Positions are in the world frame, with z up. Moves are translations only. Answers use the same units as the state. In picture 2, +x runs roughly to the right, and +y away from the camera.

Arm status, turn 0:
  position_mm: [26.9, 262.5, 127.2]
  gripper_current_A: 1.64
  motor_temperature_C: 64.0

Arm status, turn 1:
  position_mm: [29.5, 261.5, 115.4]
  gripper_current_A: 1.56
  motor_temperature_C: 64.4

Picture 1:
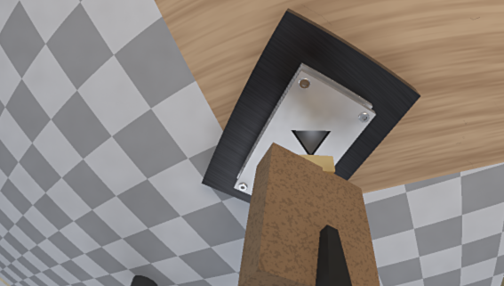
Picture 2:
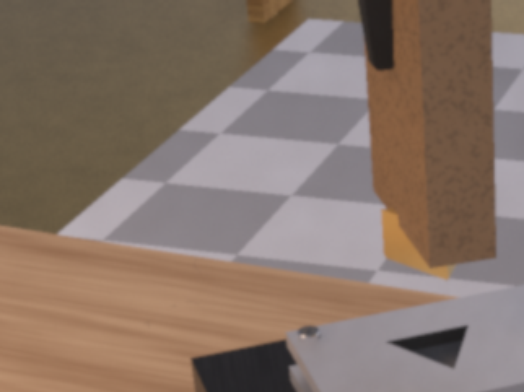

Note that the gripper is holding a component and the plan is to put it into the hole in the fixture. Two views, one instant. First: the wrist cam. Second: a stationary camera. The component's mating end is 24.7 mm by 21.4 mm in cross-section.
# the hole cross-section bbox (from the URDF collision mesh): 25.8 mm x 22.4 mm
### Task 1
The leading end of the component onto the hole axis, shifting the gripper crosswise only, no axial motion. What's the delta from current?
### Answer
[-0.1, 0.1, 0.0]

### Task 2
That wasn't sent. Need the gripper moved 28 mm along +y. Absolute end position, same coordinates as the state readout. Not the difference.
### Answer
[29.5, 289.5, 115.4]

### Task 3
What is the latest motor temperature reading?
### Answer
64.4 C
